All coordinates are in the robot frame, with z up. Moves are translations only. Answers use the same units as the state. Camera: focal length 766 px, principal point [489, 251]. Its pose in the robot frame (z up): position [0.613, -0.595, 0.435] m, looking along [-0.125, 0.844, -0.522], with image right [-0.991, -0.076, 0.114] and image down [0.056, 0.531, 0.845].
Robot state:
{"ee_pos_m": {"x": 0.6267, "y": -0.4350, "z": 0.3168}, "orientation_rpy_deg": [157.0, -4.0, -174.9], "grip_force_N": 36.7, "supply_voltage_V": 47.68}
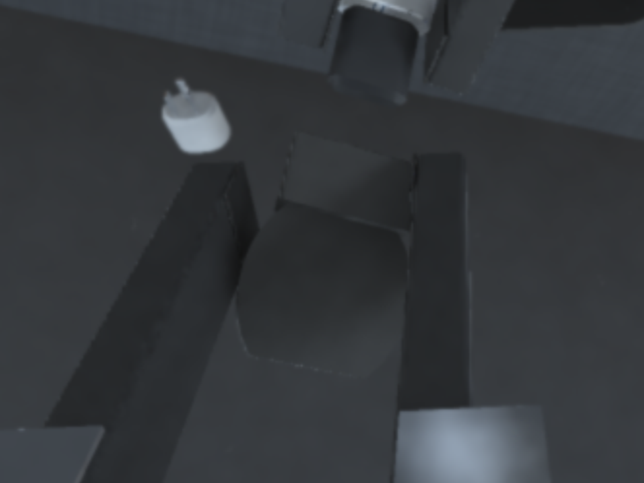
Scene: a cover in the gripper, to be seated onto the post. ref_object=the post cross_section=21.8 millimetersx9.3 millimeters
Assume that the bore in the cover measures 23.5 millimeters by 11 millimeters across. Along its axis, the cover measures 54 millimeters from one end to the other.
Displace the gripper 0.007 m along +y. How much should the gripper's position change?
{"x": 0.0000, "y": 0.0070, "z": 0.0000}
